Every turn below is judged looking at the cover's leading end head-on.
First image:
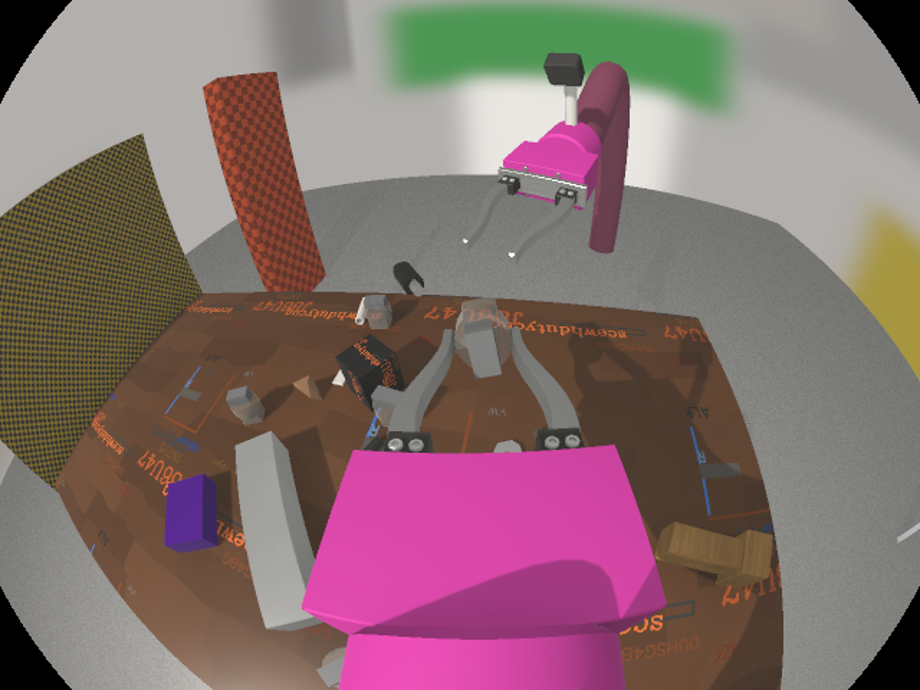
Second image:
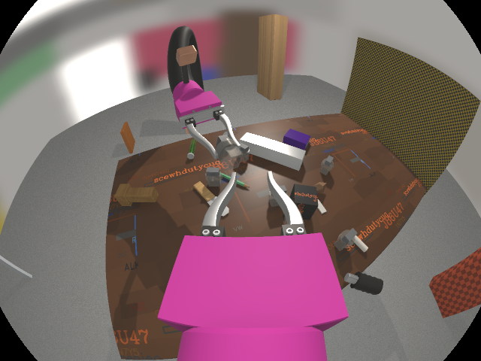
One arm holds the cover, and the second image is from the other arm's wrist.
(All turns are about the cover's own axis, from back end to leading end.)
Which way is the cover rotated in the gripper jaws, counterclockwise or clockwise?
Clockwise
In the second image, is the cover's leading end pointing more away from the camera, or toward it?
Toward
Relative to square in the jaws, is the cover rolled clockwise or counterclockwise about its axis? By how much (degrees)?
Clockwise, 10.1°
